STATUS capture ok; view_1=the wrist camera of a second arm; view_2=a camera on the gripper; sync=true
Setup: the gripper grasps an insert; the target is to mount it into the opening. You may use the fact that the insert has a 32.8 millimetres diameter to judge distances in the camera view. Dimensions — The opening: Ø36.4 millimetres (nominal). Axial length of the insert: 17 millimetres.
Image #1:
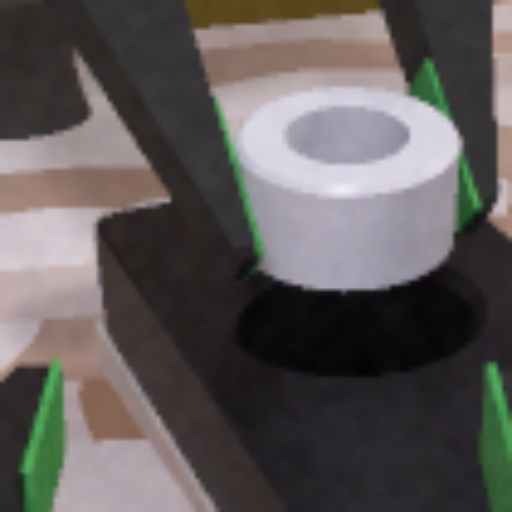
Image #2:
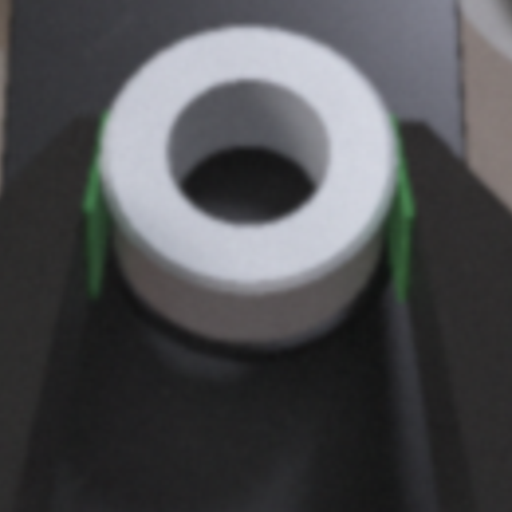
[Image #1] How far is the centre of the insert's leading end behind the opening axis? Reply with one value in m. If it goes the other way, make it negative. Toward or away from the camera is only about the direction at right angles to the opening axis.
0.004
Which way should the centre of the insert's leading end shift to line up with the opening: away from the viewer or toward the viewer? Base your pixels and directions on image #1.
toward
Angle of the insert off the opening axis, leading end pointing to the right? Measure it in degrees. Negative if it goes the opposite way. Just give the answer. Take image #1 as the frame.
-2
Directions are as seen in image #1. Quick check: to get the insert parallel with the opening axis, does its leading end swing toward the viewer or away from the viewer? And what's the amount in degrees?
5° toward
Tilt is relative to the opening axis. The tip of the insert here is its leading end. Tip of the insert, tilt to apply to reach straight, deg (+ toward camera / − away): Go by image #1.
5°
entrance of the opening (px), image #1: (354, 310)
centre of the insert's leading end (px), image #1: (344, 232)
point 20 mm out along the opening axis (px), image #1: (351, 191)
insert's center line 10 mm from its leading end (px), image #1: (345, 174)
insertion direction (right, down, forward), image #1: [0.08, 0.84, 0.54]
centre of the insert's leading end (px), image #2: (247, 212)
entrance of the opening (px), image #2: (250, 208)
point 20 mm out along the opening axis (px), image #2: (252, 152)
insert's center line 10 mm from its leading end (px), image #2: (247, 176)
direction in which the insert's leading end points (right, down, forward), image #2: [0.05, 0.42, 0.91]
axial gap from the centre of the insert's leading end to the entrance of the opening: 0.011 m
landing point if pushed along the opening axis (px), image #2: (246, 241)
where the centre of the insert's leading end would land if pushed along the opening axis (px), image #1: (346, 298)
